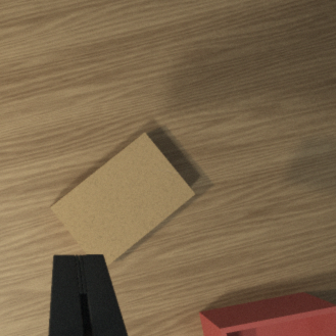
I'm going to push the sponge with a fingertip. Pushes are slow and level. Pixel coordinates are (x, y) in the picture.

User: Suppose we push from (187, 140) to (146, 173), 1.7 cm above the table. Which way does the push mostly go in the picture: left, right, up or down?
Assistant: left

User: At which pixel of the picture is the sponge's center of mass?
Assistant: (119, 200)

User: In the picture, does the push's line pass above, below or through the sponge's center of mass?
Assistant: Through it

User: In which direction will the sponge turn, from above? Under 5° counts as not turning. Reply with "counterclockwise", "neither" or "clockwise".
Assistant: neither
